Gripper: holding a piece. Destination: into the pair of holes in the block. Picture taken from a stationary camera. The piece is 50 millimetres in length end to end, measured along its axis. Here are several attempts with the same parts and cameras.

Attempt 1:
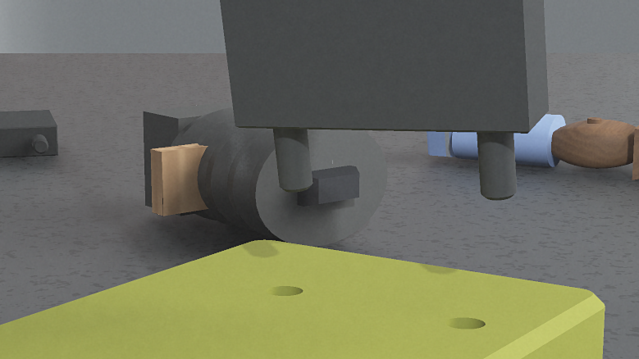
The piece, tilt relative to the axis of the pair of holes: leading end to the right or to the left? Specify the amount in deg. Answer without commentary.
right, 5°
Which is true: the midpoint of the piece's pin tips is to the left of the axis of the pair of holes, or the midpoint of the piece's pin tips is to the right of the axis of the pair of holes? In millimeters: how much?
right, 3 mm
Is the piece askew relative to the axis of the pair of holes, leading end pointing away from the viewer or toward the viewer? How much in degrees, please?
away, 7°

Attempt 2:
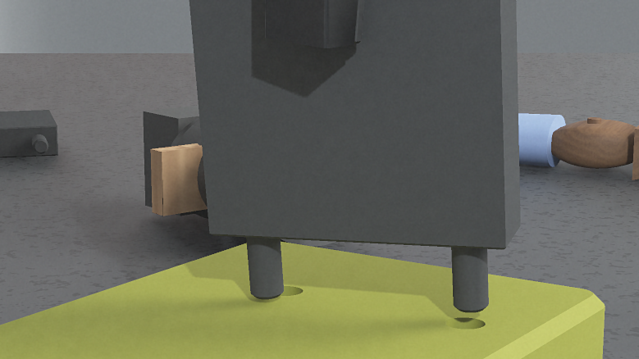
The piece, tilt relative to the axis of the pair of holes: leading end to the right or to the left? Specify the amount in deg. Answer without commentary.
right, 3°
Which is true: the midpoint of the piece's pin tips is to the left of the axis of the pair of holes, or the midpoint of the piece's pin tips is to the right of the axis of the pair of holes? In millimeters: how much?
left, 1 mm
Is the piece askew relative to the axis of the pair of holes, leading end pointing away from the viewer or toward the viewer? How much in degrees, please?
away, 5°

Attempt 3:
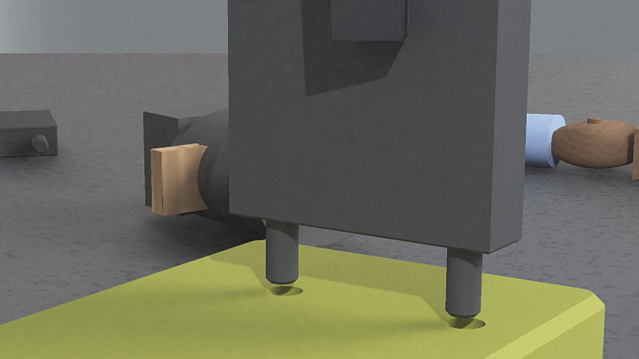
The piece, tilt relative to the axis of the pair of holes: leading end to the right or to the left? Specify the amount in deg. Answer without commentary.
0°
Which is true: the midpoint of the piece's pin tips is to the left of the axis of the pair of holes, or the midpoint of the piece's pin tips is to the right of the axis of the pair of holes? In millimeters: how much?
0 mm
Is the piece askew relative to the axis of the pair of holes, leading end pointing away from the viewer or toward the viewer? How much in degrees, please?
0°

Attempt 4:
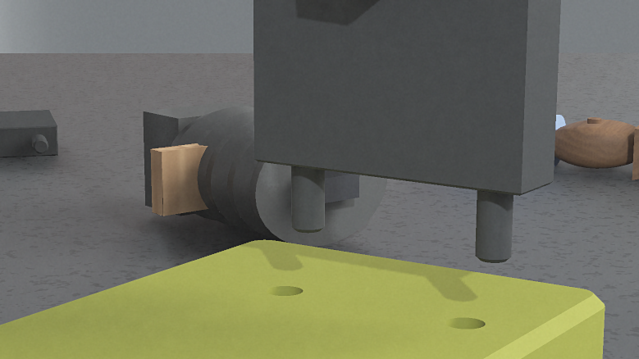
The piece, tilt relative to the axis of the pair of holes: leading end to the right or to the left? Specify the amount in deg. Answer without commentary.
0°
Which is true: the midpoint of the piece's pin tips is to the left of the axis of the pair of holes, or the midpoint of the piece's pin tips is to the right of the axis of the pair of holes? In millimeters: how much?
right, 4 mm
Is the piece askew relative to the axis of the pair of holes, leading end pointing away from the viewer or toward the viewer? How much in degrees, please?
0°

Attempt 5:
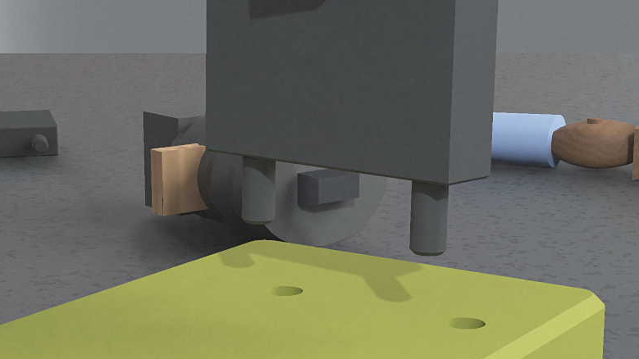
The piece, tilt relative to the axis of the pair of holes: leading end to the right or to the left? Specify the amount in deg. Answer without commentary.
left, 1°
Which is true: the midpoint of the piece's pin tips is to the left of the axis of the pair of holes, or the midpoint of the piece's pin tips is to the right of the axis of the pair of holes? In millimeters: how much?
left, 5 mm
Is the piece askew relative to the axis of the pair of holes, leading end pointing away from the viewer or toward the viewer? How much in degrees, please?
toward, 2°

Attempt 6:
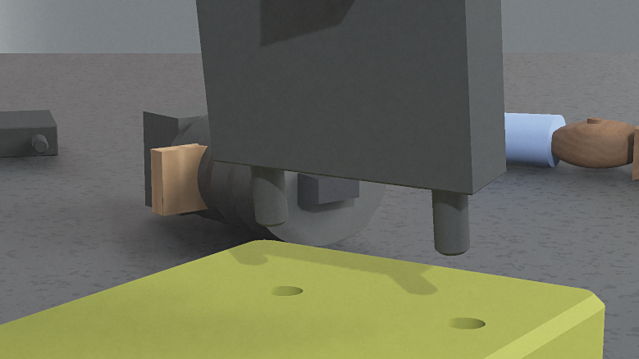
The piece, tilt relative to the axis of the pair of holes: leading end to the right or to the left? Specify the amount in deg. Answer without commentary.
right, 4°
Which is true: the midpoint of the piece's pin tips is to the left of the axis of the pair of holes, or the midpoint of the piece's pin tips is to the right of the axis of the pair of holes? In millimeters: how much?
left, 2 mm
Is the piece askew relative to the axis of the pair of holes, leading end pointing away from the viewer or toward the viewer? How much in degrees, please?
away, 8°

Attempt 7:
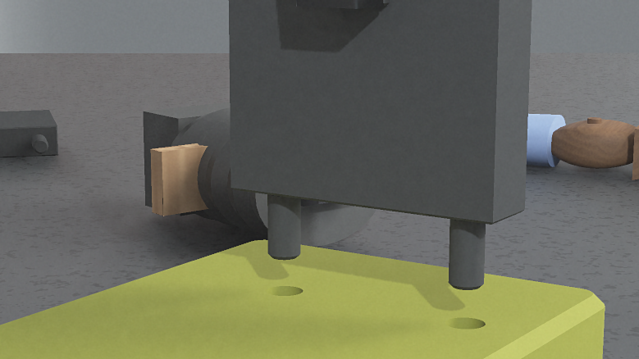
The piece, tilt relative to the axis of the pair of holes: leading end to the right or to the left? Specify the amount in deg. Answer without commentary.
0°
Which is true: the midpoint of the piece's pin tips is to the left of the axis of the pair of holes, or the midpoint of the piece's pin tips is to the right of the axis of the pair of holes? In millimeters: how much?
0 mm
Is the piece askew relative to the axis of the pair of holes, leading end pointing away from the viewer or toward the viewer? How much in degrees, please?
0°

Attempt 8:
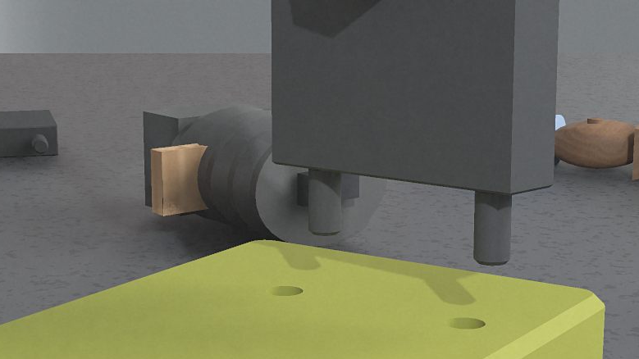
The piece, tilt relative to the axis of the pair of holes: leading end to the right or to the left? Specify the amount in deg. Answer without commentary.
0°
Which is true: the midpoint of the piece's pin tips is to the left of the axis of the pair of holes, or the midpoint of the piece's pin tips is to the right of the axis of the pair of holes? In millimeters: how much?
right, 5 mm
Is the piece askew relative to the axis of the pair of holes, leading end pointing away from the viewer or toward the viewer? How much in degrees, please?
toward, 2°
